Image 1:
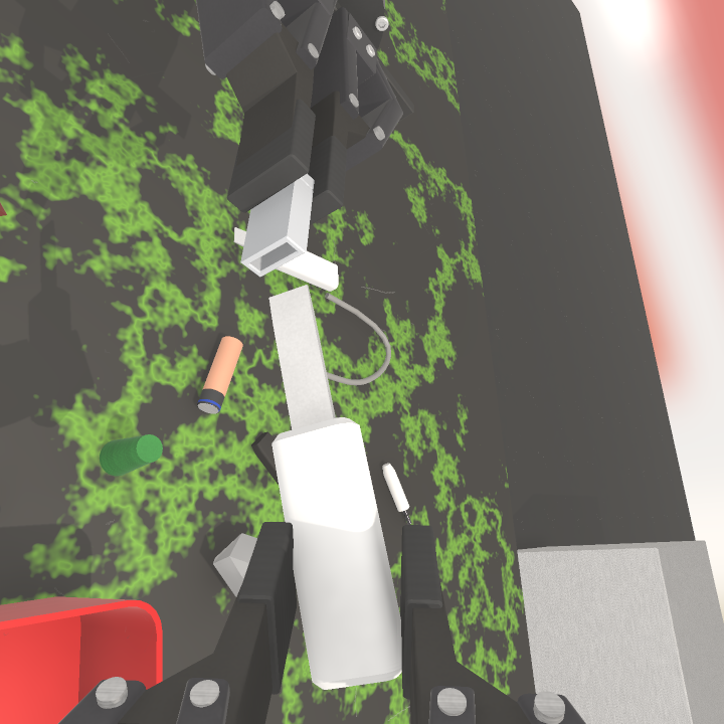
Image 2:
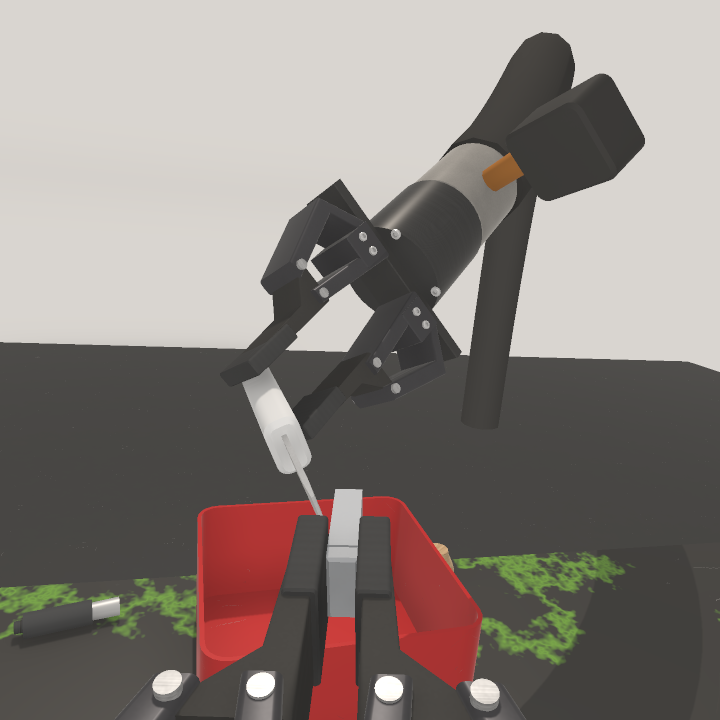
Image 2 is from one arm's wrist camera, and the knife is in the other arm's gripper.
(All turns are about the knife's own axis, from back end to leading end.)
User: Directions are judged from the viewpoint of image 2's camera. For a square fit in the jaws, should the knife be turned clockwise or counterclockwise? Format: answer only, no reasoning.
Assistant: counterclockwise
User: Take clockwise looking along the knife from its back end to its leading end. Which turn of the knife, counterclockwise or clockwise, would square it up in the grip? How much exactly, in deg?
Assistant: clockwise, 17°
